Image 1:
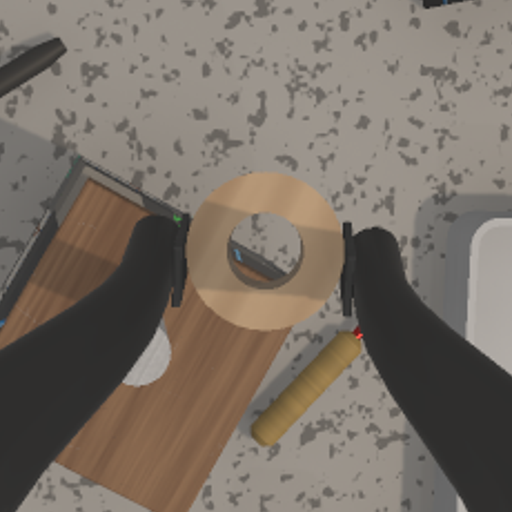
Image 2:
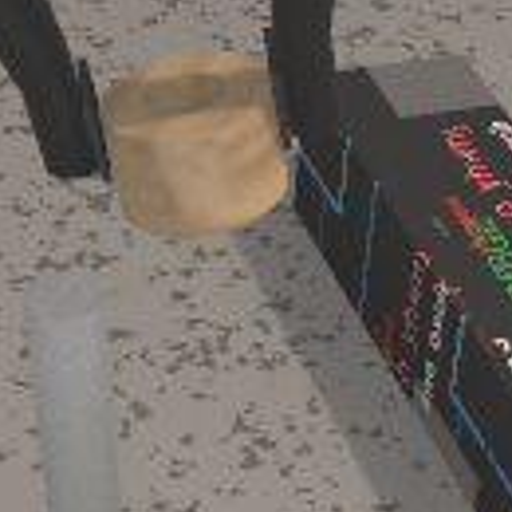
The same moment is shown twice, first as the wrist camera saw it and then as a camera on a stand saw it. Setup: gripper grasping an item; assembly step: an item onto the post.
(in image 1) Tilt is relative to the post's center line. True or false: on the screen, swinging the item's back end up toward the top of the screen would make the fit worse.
True
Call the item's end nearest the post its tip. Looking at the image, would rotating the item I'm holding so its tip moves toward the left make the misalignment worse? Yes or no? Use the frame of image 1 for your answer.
No
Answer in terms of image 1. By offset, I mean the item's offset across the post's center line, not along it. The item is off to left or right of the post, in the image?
Right
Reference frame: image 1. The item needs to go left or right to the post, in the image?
Left
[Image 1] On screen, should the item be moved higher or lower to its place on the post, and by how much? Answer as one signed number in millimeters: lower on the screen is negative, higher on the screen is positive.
-18.2 mm
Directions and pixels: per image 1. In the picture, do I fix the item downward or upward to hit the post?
Fix it downward in the picture.
